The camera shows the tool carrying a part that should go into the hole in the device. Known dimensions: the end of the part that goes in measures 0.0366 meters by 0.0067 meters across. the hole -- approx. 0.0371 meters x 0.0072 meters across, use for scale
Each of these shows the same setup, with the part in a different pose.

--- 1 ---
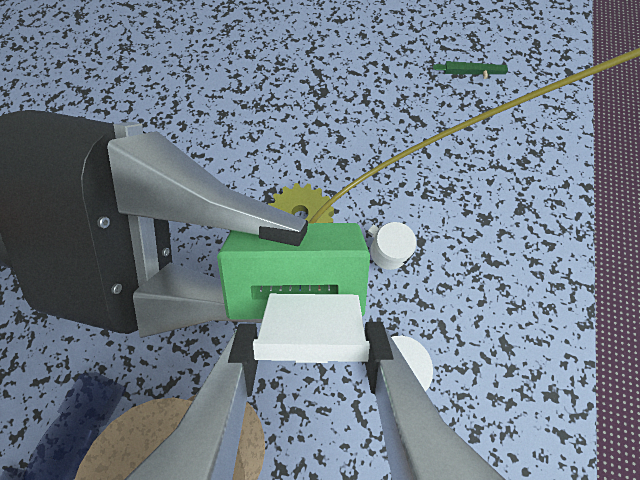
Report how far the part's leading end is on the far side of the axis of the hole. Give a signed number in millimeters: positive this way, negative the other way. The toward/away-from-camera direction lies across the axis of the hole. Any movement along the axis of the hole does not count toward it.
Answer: 1
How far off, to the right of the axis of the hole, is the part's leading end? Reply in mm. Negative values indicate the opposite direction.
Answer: 8
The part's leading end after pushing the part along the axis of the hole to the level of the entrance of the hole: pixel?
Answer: (313, 293)

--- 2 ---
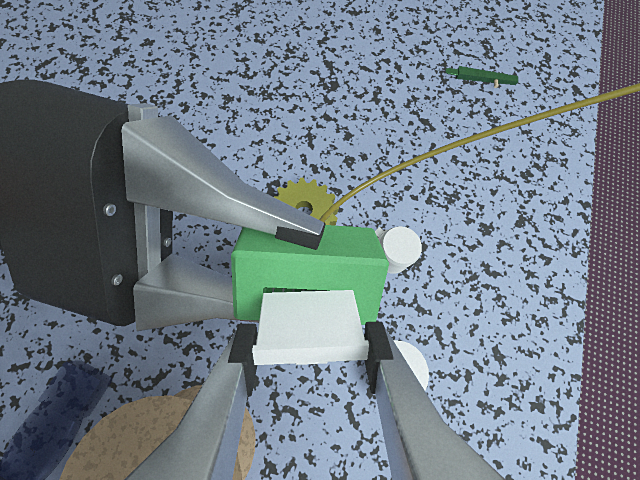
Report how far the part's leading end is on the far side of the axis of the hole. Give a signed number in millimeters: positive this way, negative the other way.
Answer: 0
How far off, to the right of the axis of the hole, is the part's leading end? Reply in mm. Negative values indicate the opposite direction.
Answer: 0
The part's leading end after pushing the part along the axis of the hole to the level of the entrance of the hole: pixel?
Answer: (308, 296)

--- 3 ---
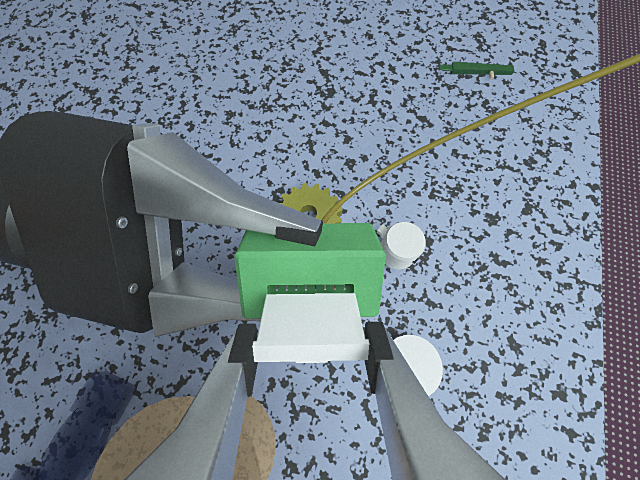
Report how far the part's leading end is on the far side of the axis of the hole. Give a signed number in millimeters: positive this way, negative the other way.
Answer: 0
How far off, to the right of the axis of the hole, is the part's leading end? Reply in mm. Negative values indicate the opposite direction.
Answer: 0
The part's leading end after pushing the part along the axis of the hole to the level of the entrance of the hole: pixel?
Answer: (310, 291)

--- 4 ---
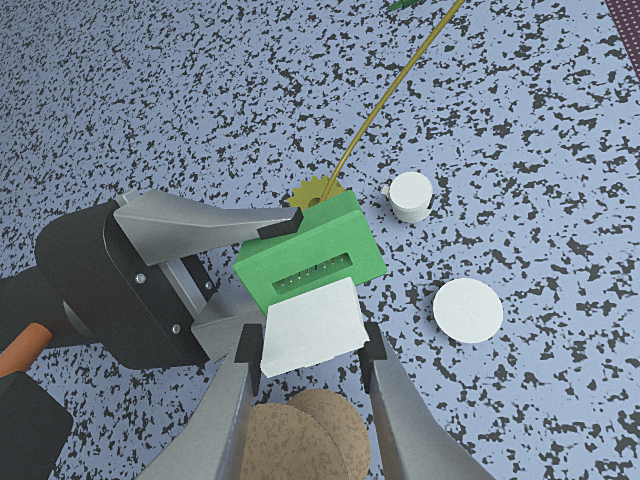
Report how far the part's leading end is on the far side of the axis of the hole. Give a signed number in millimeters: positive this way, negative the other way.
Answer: 3
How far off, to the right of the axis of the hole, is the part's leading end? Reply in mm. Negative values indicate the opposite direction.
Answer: 0
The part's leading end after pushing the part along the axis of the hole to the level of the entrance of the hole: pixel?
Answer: (311, 279)

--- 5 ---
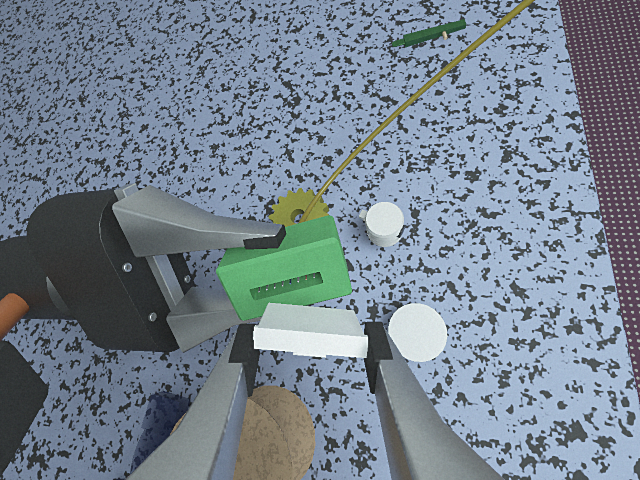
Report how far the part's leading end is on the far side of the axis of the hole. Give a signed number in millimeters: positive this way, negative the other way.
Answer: -5
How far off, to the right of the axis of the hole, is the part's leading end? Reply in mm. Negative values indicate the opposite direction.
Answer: 12
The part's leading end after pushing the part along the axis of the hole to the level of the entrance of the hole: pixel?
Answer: (310, 279)
